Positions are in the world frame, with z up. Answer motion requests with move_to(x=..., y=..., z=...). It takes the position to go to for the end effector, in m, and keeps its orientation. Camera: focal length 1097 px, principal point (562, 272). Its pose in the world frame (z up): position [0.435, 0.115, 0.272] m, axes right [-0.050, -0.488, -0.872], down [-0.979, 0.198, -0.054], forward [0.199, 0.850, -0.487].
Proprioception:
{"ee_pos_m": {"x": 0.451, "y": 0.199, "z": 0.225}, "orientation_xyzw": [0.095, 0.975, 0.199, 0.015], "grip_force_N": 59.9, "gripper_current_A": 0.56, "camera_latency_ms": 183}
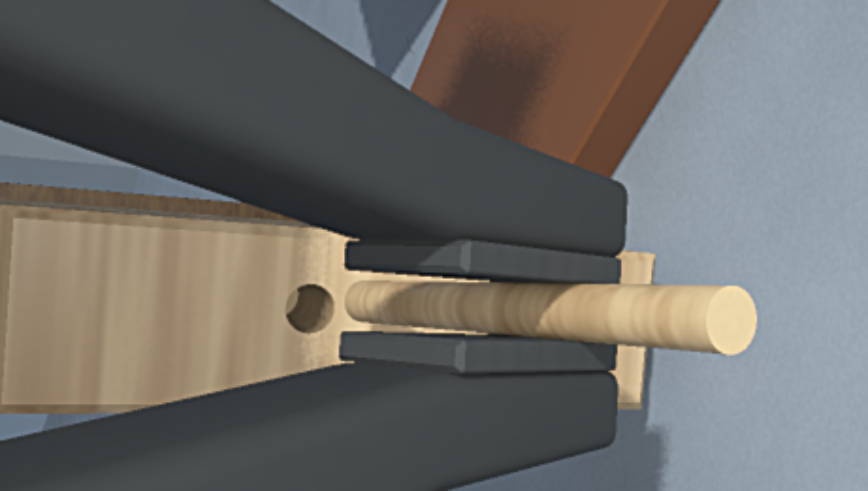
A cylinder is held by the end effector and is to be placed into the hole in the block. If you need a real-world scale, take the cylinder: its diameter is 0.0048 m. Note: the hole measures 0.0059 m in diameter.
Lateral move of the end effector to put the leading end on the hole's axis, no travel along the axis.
move_to(x=0.449, y=0.200, z=0.229)
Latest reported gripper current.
0.56 A
